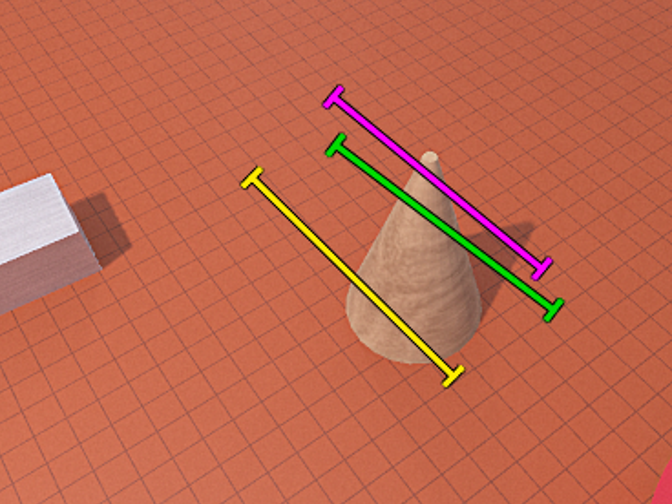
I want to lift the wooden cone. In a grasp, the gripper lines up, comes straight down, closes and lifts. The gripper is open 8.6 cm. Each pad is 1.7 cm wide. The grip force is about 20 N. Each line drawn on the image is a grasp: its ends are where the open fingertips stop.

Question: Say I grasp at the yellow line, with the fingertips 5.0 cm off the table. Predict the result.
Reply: The fingers miss it, and close on air.
